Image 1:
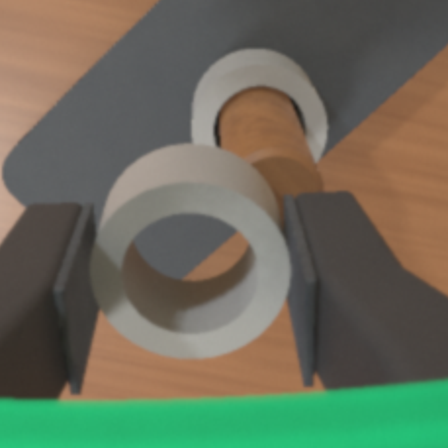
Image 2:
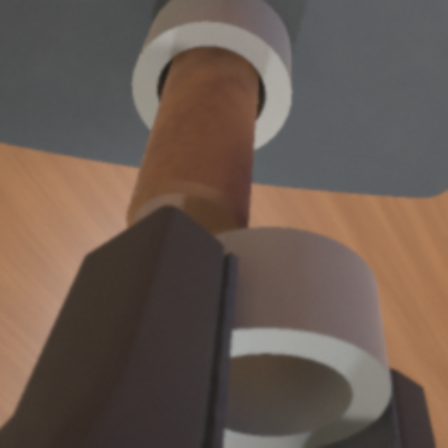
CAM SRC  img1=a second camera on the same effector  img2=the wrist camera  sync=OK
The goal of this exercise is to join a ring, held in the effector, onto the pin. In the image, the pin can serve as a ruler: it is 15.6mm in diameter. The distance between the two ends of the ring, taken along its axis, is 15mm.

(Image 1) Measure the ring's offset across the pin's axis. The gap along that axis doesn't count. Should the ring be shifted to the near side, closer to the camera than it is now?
Yes
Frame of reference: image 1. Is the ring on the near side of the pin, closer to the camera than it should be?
No
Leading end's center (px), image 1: x=191, y=227
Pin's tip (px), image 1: x=275, y=197
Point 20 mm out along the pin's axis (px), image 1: x=289, y=255
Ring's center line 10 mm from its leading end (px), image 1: x=190, y=257
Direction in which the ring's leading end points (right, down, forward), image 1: [-0.02, -0.33, 0.95]
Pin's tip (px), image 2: x=185, y=233
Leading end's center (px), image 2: x=271, y=299
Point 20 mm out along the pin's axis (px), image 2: x=163, y=361
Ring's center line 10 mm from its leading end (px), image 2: x=270, y=361
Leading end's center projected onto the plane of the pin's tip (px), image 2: x=272, y=279
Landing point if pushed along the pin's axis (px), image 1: x=191, y=217
